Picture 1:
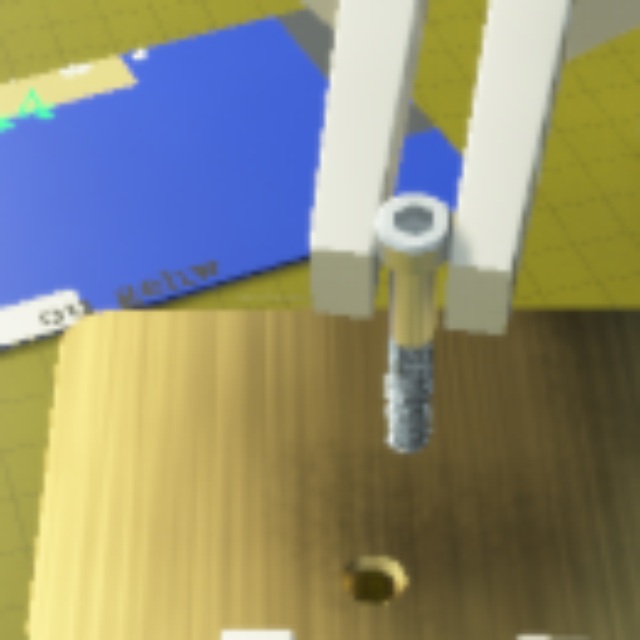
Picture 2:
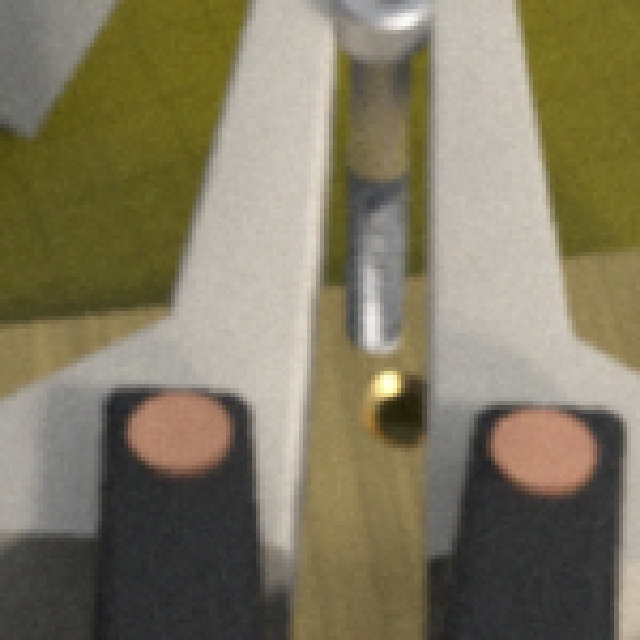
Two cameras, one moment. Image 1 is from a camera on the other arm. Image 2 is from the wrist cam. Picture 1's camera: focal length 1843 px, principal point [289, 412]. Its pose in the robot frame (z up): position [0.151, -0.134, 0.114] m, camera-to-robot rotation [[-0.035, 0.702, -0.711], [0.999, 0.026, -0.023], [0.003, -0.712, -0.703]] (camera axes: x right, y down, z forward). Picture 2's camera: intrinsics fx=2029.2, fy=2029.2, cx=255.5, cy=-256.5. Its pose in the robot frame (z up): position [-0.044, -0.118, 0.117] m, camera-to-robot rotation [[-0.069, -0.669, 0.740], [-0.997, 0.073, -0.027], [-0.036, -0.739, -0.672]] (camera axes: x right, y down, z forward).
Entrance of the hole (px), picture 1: [373, 579]
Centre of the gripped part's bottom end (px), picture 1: [408, 437]
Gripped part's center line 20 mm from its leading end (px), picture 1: [412, 301]
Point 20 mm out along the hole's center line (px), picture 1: [381, 435]
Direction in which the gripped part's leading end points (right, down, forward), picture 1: [0.04, 0.58, 0.81]
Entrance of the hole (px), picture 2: [403, 410]
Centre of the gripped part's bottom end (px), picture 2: [374, 332]
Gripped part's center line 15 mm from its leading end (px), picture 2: [378, 173]
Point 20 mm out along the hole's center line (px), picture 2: [407, 261]
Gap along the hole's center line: 16.6 mm
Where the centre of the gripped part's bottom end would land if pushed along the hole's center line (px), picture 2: [373, 453]
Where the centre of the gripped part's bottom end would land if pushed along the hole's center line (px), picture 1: [400, 555]
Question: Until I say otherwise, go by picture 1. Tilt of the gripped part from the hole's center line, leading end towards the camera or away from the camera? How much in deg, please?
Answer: 10 degrees away
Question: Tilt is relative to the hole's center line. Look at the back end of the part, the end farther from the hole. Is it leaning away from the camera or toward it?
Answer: Toward it
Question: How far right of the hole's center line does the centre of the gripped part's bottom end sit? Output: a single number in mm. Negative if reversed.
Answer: 2.5
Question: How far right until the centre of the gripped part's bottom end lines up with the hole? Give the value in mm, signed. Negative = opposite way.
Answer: -2.5
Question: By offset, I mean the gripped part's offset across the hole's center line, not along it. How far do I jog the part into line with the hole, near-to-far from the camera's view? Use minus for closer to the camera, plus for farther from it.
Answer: -3.4 mm
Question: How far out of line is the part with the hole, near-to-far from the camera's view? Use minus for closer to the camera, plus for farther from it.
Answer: +3.4 mm
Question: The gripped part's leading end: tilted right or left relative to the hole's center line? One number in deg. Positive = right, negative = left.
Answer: 1
